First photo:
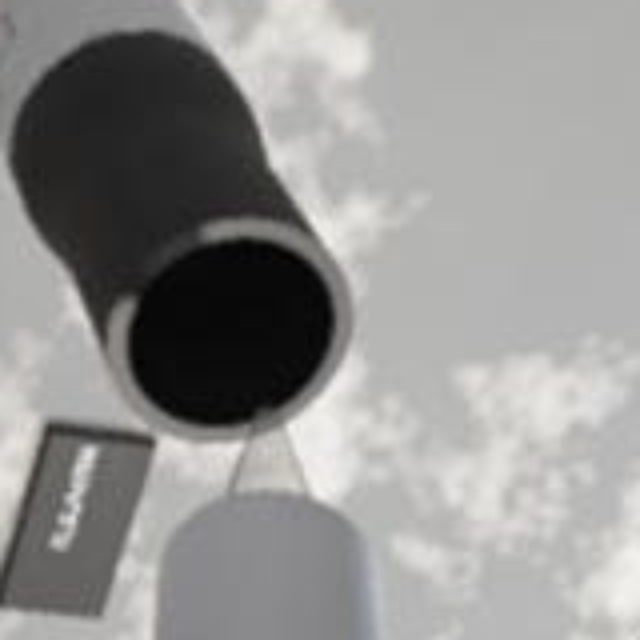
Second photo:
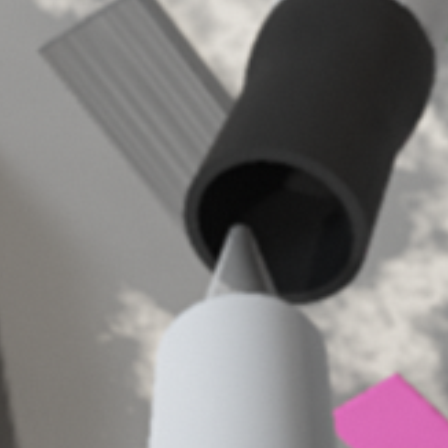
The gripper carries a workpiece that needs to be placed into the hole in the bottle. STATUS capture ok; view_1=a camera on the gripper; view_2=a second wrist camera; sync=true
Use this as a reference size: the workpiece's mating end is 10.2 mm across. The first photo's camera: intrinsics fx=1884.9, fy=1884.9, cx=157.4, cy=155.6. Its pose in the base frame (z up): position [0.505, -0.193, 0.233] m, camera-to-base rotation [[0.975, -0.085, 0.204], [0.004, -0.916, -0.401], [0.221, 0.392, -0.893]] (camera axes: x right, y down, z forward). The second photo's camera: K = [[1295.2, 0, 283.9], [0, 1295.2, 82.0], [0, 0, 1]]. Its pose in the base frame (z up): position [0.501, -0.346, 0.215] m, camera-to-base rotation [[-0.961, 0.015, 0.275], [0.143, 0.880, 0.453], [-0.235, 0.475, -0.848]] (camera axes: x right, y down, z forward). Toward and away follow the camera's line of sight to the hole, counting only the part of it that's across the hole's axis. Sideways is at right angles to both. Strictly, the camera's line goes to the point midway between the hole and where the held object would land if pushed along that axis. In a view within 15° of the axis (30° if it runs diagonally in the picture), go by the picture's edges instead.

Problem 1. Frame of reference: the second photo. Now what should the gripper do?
Swing the workpiece's tail end 14 degrees left and 8 degrees away from the camera, pivoting on its tip. Move the workpiece 3 mm right and 3 mm away from the camera. Then slide it straight in.
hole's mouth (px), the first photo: [231, 334]
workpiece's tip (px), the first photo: [268, 419]
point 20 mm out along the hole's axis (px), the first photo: [302, 466]
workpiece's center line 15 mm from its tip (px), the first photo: [268, 530]
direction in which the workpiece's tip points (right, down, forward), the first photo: [0.06, -0.41, 0.91]
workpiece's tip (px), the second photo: [240, 233]
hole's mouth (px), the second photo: [274, 228]
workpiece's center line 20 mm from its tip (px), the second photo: [242, 356]
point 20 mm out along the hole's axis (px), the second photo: [224, 347]
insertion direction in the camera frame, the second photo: [0.23, -0.47, 0.85]
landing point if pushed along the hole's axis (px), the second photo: [257, 197]
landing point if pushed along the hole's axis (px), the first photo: [246, 376]
